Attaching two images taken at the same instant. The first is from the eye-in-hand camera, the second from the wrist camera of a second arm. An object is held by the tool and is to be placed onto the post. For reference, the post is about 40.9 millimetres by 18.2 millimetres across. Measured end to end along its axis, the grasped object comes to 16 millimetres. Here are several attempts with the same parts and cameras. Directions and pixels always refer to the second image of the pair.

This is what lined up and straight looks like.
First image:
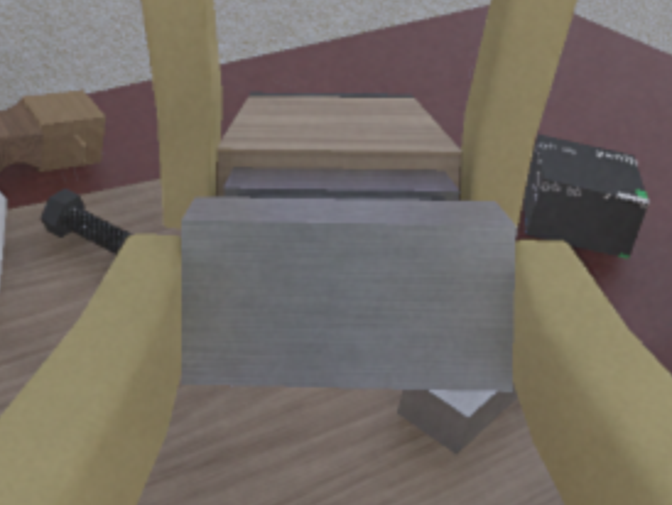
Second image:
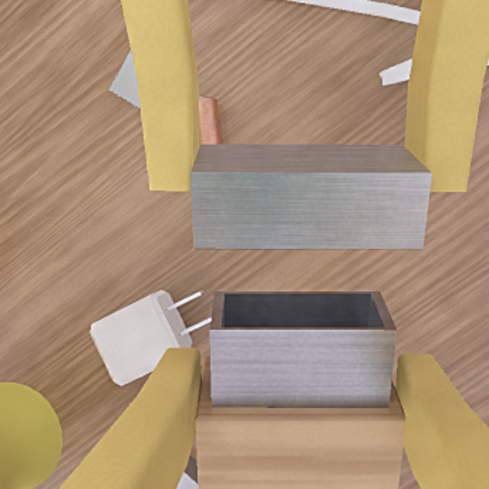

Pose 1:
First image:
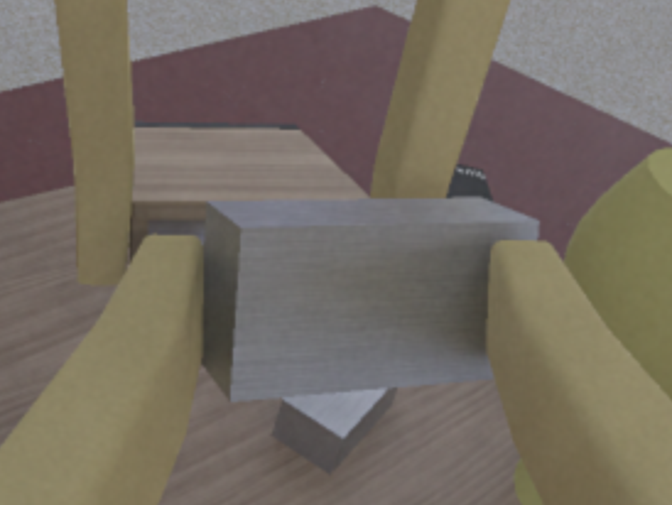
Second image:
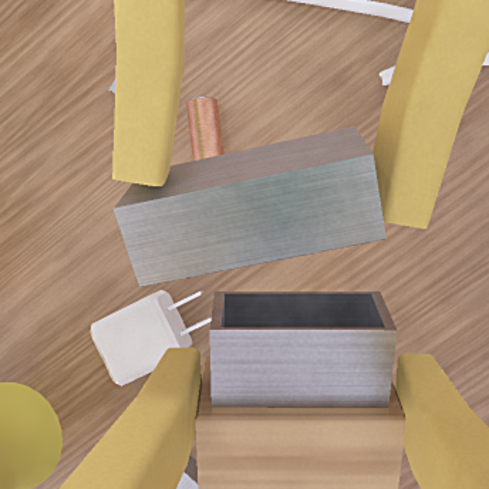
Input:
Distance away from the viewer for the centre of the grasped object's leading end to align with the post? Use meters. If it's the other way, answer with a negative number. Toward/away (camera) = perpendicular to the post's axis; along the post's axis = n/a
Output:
0.011

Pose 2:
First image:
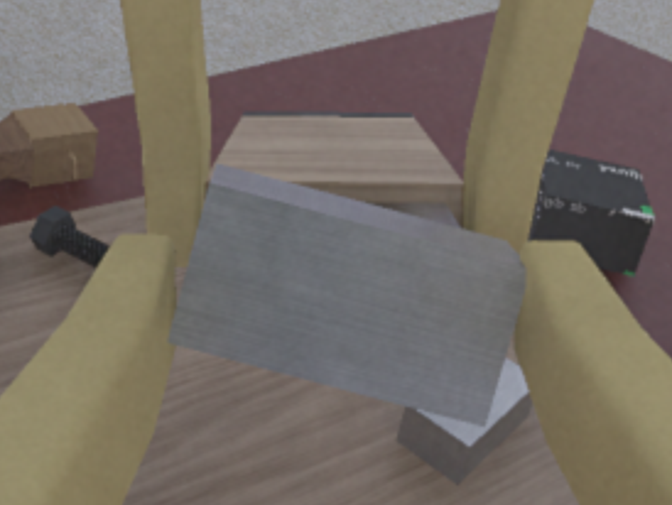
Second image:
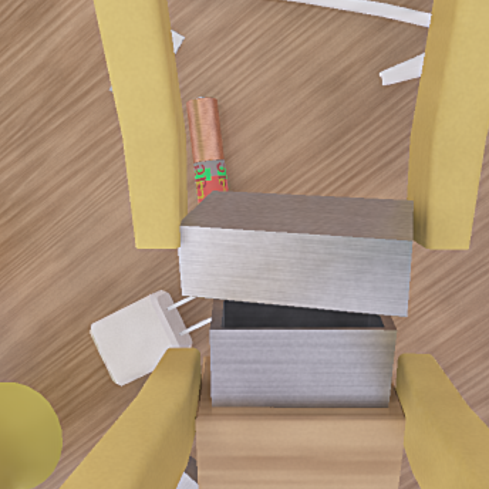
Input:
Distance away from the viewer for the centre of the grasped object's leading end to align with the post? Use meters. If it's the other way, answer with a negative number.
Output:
0.004

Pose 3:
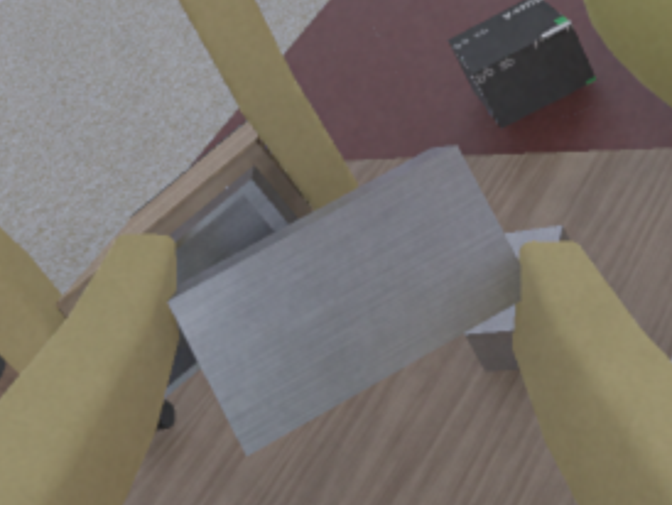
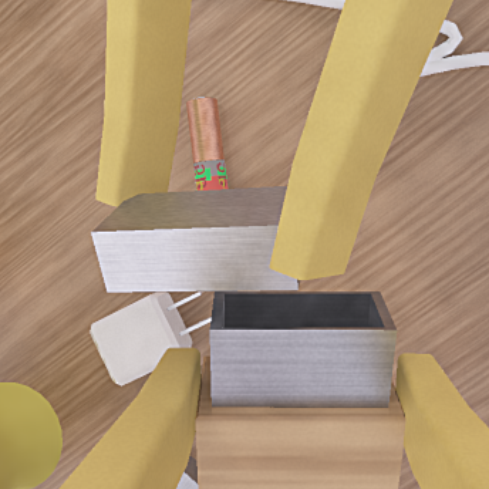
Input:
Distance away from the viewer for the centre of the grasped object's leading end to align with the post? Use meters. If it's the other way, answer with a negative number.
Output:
-0.011

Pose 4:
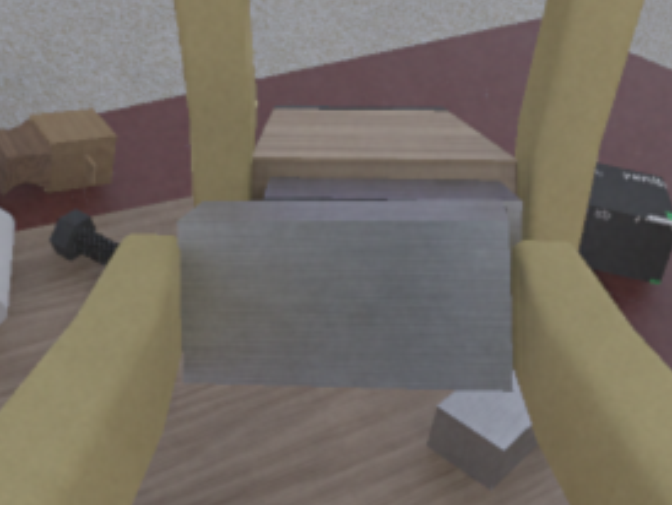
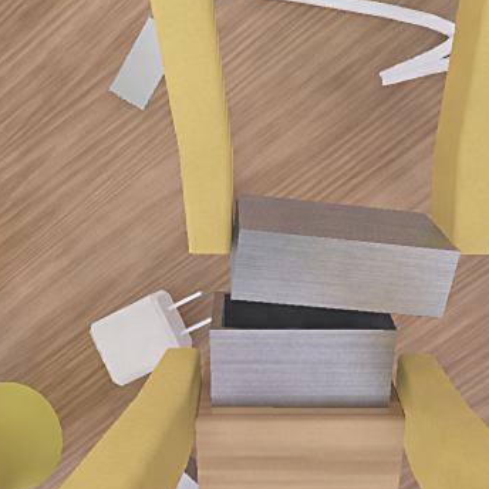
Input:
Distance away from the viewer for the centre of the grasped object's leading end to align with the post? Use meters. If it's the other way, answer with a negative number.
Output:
-0.003
